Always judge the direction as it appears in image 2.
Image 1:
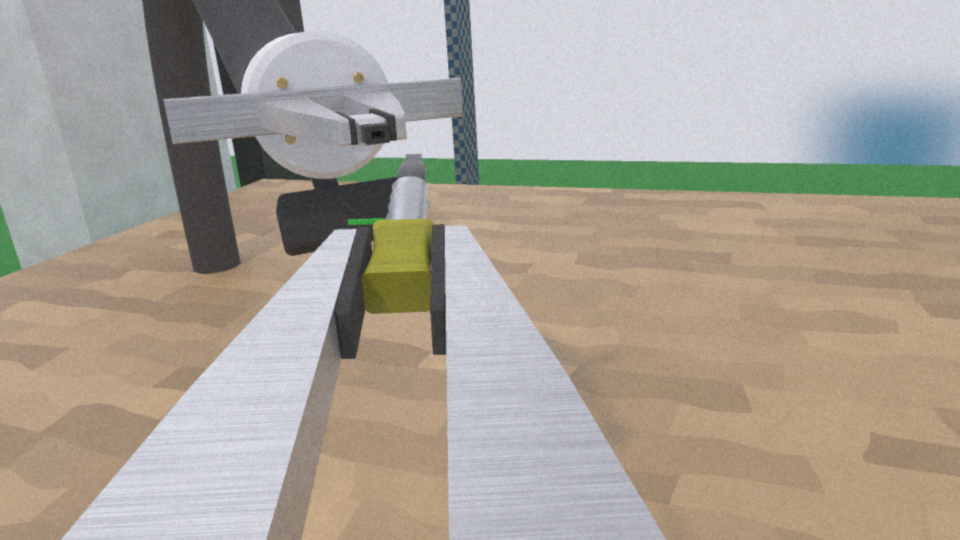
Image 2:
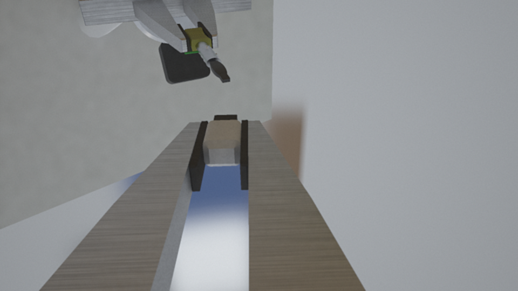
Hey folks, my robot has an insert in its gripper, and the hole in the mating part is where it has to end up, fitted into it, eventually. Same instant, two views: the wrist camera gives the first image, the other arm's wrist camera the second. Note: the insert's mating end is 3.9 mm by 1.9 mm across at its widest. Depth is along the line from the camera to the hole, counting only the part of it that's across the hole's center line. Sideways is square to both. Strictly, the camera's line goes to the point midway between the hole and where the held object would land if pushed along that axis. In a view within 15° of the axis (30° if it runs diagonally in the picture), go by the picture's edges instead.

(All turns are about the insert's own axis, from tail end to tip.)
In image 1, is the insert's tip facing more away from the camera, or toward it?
away
